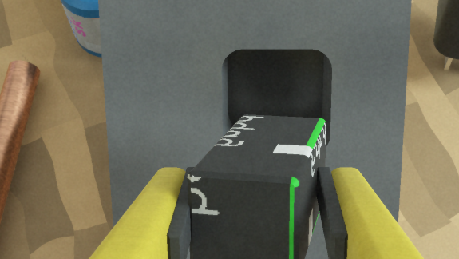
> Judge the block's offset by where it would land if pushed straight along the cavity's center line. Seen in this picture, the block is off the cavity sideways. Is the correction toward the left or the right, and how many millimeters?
Toward the left, 1.1 mm
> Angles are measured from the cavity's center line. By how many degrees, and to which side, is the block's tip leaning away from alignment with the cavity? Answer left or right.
11 degrees, right
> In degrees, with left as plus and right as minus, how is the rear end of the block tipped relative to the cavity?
+11°
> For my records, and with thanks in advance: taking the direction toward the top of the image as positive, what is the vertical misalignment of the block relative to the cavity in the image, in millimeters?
-7.0 mm
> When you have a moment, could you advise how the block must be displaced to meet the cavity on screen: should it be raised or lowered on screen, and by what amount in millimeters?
Raised, 7.0 mm
